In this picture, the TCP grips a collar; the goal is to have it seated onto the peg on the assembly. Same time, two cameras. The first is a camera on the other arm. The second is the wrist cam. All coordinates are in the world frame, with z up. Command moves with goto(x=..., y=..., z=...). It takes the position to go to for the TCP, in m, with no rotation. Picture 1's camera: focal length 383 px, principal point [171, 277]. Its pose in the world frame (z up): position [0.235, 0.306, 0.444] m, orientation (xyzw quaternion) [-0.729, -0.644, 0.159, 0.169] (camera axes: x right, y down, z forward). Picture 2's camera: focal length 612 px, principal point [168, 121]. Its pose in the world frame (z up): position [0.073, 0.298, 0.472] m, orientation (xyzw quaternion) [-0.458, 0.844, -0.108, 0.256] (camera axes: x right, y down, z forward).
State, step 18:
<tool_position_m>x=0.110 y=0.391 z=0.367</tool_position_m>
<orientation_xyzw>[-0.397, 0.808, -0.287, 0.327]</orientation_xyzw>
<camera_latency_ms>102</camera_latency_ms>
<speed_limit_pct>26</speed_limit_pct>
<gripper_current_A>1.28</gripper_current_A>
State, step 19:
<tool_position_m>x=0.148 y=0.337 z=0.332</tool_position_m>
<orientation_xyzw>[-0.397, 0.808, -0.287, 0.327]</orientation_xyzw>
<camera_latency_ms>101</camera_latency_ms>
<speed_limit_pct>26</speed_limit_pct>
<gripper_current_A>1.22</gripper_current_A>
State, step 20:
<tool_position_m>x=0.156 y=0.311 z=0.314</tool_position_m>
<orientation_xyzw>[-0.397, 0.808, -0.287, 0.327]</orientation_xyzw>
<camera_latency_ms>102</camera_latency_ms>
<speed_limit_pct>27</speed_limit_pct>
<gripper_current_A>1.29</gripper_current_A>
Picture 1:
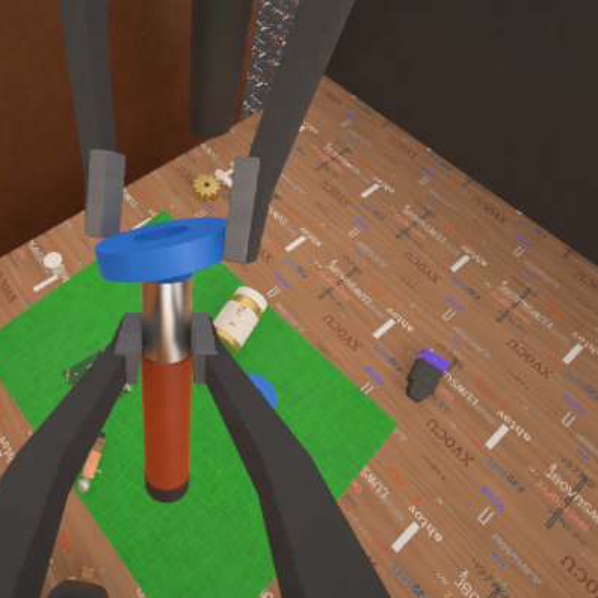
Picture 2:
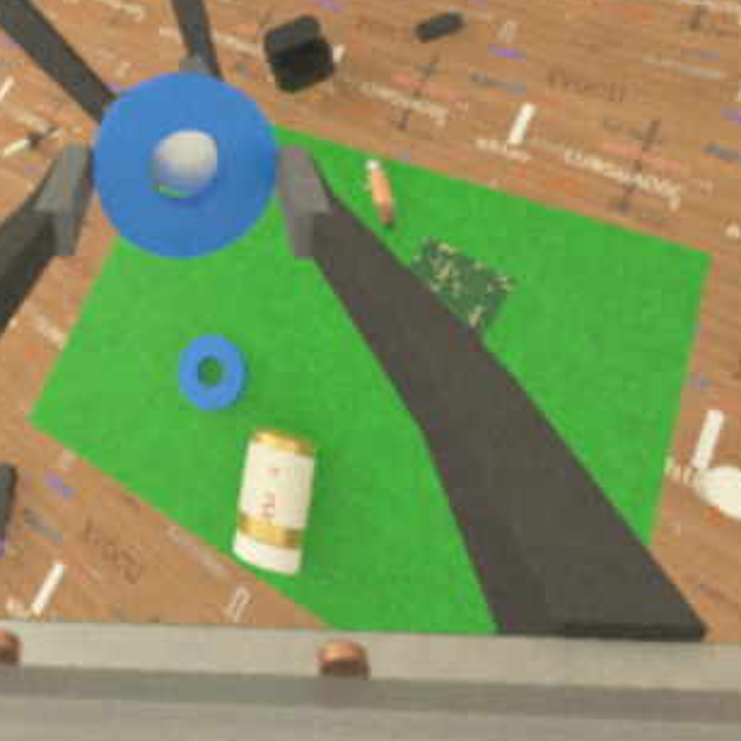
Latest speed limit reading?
27%

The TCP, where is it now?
x=0.156 y=0.311 z=0.314
